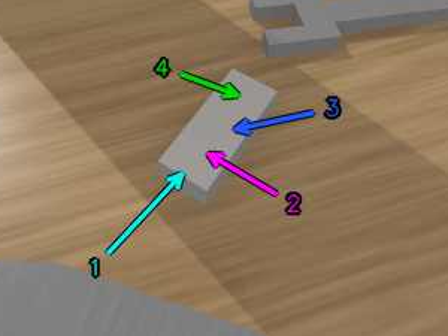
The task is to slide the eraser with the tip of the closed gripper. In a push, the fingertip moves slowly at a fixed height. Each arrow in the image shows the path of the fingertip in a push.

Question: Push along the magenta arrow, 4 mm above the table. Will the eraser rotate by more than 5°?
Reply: Yes.
